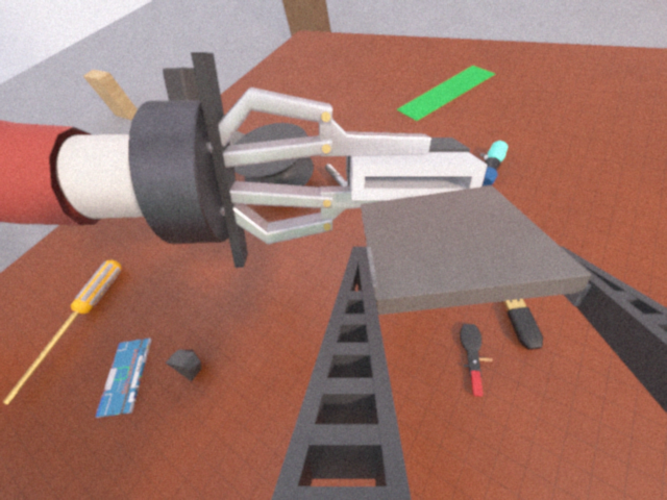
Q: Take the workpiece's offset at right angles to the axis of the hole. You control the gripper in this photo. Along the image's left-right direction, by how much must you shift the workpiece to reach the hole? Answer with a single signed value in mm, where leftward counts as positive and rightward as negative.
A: -4.7 mm
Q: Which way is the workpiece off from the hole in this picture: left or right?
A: left
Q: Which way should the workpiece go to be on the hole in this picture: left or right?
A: right
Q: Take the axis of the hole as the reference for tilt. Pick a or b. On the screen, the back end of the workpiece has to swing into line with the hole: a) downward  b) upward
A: b
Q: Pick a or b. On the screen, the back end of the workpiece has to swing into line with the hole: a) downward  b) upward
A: b
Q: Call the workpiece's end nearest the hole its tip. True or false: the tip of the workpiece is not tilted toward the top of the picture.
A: False
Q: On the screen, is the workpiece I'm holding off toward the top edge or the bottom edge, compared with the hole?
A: top
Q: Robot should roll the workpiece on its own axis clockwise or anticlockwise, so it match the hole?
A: clockwise
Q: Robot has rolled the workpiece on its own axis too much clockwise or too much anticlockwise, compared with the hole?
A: anticlockwise
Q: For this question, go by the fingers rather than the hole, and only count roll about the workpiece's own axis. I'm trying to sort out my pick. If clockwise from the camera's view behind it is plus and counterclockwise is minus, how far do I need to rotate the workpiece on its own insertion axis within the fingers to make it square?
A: 9.0°
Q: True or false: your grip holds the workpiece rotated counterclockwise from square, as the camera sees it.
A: True
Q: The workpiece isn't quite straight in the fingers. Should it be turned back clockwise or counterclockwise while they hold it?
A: It should be turned back clockwise, 9.0 degrees.
